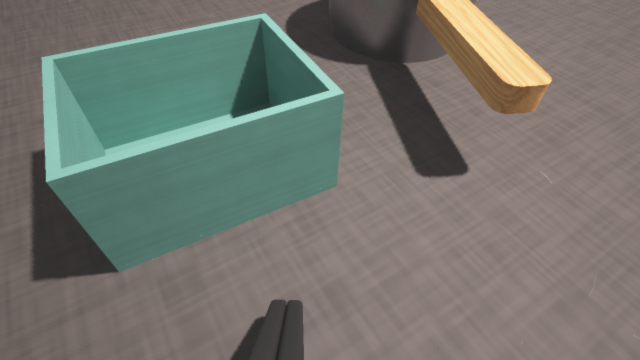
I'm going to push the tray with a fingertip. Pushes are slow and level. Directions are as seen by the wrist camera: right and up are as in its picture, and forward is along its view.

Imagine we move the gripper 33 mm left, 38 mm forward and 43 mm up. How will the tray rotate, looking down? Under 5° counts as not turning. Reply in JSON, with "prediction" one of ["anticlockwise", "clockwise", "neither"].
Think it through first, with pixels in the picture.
The push goes from (286, 306) to (223, 183).
In the picture, it goes mostly up.
The center of mass is at (203, 136). Projected to the push's height, it's at (208, 153).
The push's line passes through the center of mass.
Pushing up, through the center of mass, slides it with almost no turn.
Answer: {"prediction": "neither"}
